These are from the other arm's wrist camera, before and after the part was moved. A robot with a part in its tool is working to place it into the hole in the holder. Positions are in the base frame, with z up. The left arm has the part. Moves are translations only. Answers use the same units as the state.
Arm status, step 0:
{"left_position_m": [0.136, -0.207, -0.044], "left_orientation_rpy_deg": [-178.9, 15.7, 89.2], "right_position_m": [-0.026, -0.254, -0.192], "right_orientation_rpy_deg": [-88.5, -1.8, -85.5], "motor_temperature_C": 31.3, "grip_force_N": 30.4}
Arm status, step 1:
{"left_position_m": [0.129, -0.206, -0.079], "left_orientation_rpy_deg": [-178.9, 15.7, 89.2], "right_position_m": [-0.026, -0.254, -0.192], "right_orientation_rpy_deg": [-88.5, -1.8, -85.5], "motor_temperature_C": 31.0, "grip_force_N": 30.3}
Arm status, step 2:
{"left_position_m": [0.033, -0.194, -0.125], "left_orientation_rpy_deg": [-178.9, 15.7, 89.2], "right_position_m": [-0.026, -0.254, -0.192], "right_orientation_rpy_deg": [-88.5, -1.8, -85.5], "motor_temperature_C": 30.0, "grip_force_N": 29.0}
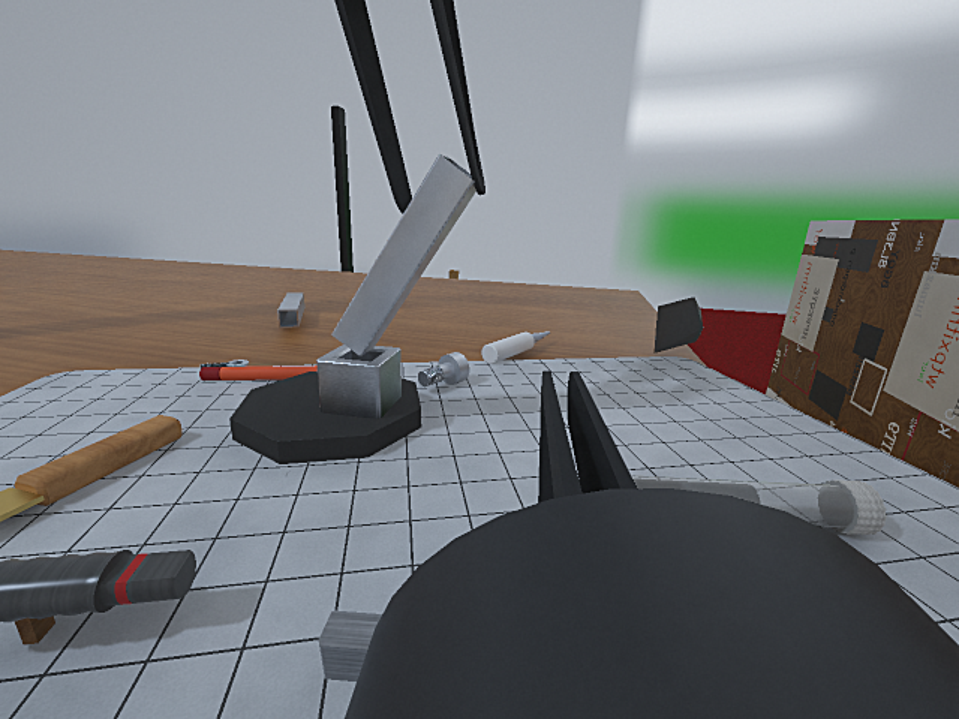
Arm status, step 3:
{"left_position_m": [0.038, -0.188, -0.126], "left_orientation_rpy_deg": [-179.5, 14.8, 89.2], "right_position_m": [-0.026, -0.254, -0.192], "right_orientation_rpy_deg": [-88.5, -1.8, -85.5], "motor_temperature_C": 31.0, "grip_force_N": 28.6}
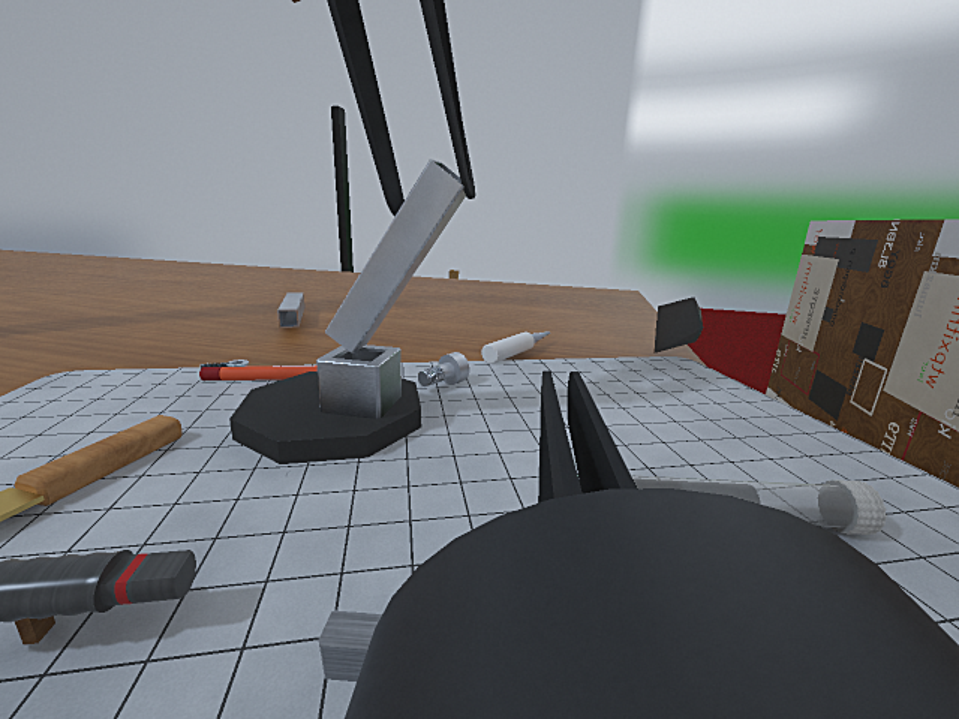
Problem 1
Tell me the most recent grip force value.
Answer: 28.6 N

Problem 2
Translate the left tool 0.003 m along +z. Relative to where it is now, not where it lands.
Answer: [0.000, 0.000, 0.003]
